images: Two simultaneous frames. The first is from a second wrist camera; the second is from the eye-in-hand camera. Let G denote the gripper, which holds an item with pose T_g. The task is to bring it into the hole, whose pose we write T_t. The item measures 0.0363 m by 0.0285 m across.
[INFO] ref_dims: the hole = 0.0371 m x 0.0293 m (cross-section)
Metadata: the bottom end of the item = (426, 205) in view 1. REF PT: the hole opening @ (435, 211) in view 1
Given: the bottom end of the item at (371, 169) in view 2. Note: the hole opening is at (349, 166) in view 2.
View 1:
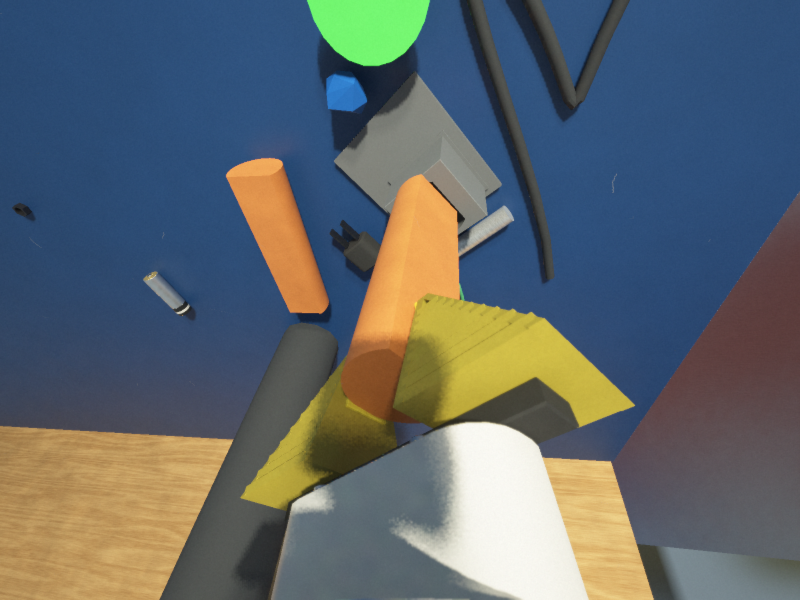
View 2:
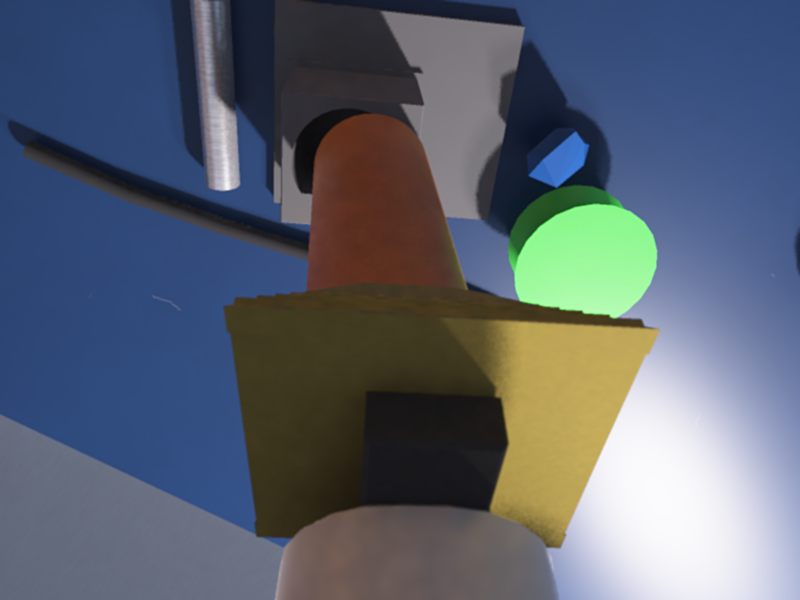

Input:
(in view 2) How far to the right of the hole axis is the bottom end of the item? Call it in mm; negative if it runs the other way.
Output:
7.2
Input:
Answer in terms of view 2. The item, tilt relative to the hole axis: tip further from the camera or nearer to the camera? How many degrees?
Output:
3.6 degrees nearer
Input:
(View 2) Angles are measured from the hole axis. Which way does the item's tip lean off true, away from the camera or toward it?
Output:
Toward
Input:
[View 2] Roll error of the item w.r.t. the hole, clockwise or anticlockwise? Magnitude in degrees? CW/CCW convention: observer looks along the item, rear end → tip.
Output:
2.2 degrees anticlockwise
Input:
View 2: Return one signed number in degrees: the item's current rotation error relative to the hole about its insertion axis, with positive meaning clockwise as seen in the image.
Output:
-2.2
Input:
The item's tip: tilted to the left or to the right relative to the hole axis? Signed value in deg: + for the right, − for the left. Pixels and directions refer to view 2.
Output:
-2.8
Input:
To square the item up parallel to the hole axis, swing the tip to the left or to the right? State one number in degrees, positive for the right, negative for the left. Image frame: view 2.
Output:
2.8
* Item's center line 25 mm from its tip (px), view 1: (423, 226)
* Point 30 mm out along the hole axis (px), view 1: (432, 240)
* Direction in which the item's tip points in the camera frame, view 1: [0.12, -0.64, 0.76]
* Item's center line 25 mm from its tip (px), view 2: (375, 205)
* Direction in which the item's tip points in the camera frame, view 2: [-0.08, -0.58, 0.81]
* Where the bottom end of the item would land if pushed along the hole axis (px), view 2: (371, 167)
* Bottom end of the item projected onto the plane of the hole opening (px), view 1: (426, 203)
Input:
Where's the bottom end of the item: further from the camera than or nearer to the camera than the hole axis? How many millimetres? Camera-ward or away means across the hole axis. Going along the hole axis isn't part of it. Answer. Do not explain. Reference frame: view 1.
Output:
4.6 mm nearer
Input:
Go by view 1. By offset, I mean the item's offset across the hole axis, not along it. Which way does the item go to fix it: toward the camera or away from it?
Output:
Away from the camera, 4.6 mm.
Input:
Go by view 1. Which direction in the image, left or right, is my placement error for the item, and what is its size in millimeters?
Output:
Left, 5.5 mm
